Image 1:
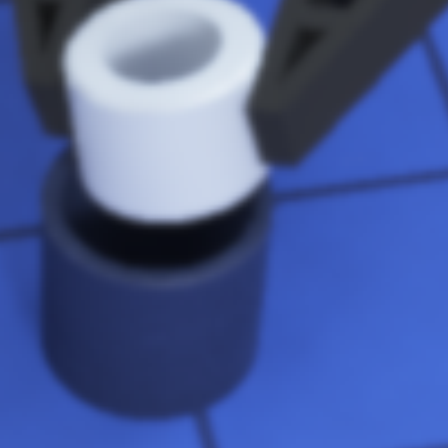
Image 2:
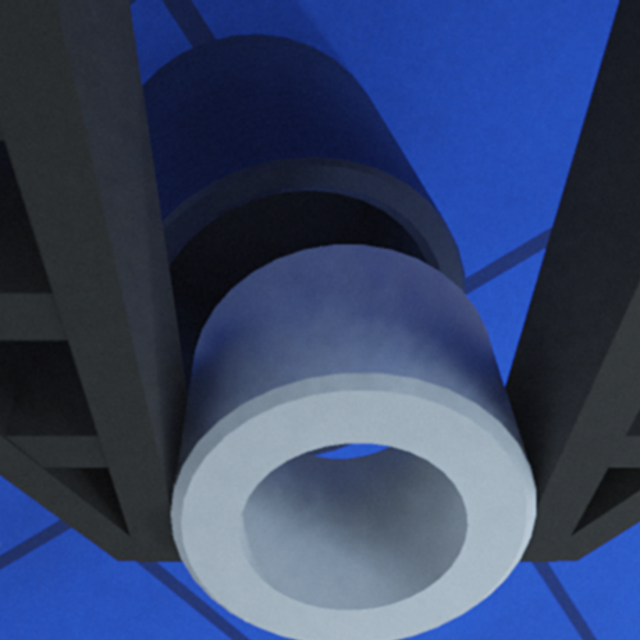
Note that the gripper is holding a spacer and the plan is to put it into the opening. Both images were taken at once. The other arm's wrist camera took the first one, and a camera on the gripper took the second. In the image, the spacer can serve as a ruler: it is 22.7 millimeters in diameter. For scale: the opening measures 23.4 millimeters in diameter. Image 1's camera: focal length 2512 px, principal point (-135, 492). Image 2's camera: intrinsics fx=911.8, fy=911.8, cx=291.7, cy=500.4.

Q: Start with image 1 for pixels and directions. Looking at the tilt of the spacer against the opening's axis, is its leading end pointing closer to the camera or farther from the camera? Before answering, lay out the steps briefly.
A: If it were straight, the spacer would be seen about 44° from end-on
It's seen about 51° from end-on
Its back end leans 51 - 44 = 7° farther from the camera, so its leading end points closer to the camera
Answer: closer
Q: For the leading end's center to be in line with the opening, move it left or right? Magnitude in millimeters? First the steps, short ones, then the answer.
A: Leading end at (176, 157), opening at (157, 195)
Gap along the axis ≈ 7.5 mm
Pushed straight in, it lands at (173, 200)
Its miss has a component of 16.7 px right
Scale that way ≈ 8.22 px/mm
Offset = 16.7 / 8.22 = 2.0 mm
Answer: left, 2.0 mm
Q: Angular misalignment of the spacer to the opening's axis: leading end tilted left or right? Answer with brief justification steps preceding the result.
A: Leading end at (176, 157)
10 mm back along its center line: (167, 91)
If it were straight, that would be at (180, 97)
The difference has a component of 12.7 px left
At about 8.61 px/mm, that's 12.7 / 8.61 = 1.5 mm
Its back end leans asin(1.5 / 10) = 9° that way, so its leading end points right
Answer: right
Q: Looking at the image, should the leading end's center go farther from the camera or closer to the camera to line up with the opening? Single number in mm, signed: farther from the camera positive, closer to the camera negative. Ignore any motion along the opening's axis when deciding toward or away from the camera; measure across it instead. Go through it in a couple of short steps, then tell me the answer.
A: Image 1: leading end at (176, 157), opening at (157, 195)
Image 2: leading end at (342, 385), opening at (296, 331)
Let g be the gap along the axis, d the offset away from image 1's camera, and s the offset to the right in image 1
s ≈ 2.0 mm
In image 1 it looks 4.7 mm out along the axis: 0.69 g + 0.73 d = 4.7
In image 2 it looks 4.9 mm out along the axis: 0.58 g - 0.81 d - 0.03 s = 4.9
Solving: g = 7.6 mm, d = -0.7 mm
Answer: 0.7
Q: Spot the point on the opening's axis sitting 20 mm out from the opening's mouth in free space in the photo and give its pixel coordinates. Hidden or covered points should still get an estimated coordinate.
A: (163, 77)
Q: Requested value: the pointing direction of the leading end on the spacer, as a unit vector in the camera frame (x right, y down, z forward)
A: [0.19, 0.68, 0.71]
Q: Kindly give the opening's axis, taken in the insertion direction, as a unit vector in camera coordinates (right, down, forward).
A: [0.05, 0.59, 0.80]
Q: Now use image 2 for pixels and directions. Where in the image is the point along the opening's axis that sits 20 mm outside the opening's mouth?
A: (350, 501)
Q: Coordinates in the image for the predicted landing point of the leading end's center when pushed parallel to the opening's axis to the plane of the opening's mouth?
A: (322, 329)
